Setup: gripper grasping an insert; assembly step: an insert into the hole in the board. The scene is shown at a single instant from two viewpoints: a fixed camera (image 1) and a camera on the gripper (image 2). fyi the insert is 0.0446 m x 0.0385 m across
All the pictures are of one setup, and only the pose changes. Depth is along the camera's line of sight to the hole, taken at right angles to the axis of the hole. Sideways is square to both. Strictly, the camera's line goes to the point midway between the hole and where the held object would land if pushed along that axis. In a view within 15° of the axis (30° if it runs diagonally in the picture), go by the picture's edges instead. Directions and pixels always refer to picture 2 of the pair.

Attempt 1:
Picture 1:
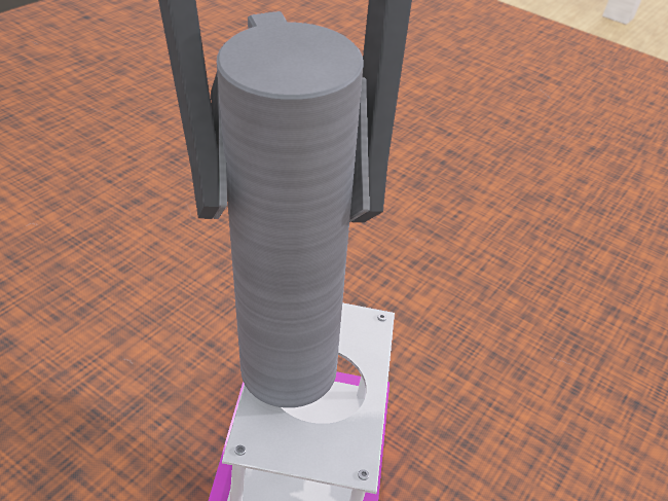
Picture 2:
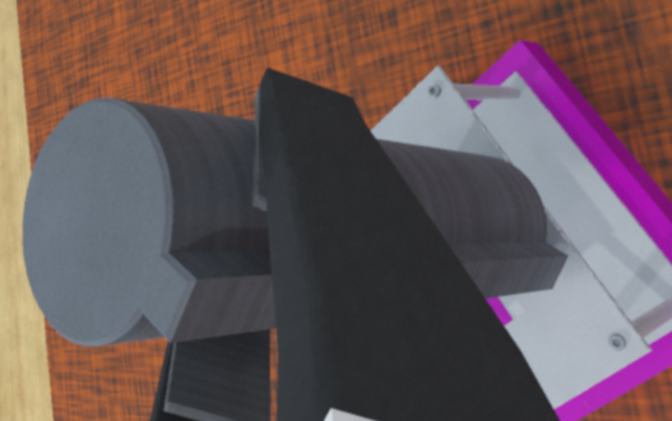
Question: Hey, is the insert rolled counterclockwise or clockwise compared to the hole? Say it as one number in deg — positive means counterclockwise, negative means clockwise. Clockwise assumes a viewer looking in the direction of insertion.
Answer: 27
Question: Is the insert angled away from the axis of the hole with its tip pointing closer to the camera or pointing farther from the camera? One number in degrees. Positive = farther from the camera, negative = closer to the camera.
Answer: 3
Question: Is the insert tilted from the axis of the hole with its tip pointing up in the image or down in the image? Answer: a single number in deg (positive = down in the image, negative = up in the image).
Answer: 6
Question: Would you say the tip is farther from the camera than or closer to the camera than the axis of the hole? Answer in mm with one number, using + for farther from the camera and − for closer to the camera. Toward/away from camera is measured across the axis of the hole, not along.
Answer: -12.0
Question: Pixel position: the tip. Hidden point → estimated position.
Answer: x=482, y=223

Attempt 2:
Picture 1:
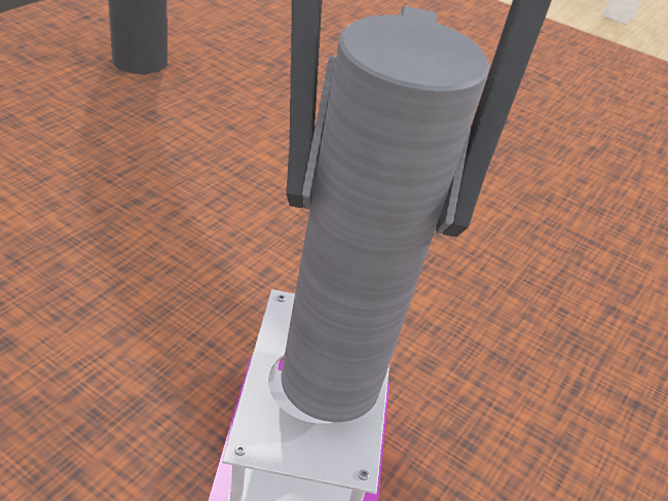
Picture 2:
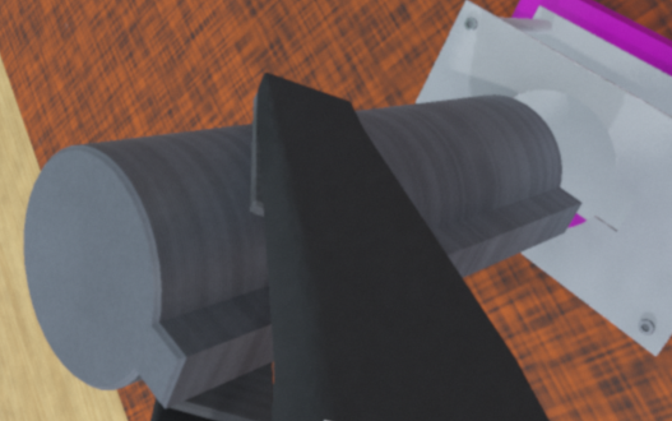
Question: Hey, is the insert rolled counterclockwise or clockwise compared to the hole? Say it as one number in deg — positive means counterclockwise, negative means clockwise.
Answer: 0
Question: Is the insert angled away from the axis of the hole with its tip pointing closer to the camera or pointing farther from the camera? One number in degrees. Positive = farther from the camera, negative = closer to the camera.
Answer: -2
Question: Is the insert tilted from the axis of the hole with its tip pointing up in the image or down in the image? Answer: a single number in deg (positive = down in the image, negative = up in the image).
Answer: 0
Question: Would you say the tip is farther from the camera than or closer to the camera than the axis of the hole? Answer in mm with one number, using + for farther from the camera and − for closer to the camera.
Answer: 8.6
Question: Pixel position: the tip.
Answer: x=497, y=162

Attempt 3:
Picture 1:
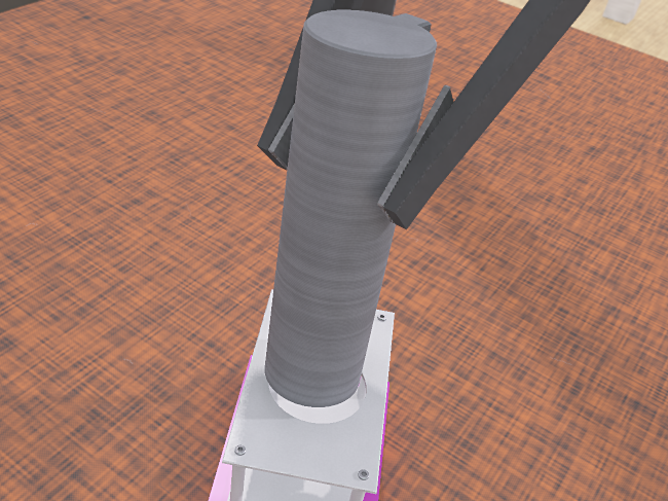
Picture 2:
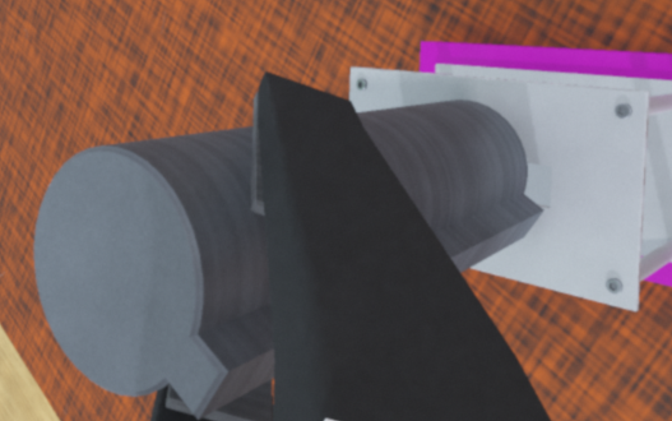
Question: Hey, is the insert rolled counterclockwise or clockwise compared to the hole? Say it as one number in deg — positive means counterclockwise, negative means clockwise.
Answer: -31
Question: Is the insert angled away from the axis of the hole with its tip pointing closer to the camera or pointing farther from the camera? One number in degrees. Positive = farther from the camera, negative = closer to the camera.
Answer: 5
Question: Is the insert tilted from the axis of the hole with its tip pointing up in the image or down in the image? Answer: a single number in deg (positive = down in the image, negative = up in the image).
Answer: -2
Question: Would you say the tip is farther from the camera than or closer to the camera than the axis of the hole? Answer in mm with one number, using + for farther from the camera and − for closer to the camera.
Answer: -2.1
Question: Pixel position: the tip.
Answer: x=463, y=165

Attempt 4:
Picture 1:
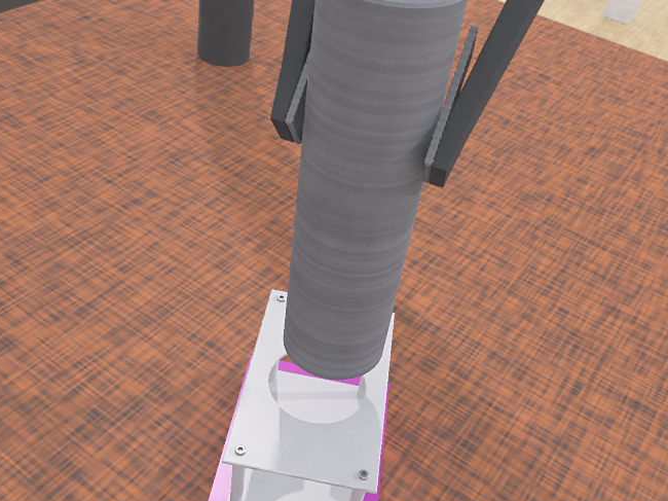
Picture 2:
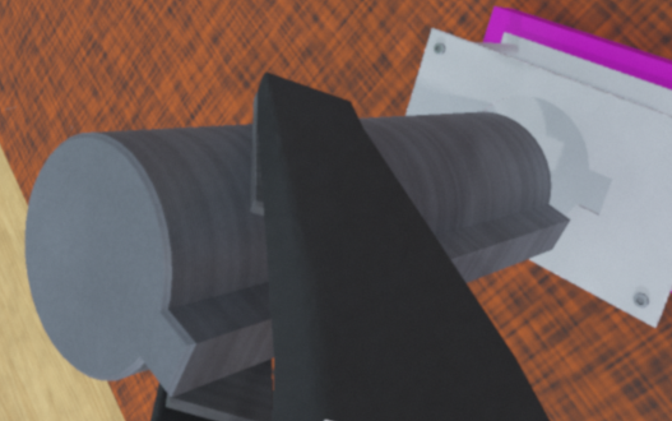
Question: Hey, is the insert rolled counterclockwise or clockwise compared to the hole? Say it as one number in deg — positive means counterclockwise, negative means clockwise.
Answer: -10
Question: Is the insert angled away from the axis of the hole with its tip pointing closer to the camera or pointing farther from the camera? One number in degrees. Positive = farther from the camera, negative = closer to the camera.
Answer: 1
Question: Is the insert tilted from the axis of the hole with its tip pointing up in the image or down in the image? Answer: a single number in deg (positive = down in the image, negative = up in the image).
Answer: 1
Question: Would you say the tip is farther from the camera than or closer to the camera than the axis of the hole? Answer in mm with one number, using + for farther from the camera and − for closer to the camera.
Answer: 1.1
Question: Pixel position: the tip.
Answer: x=486, y=178
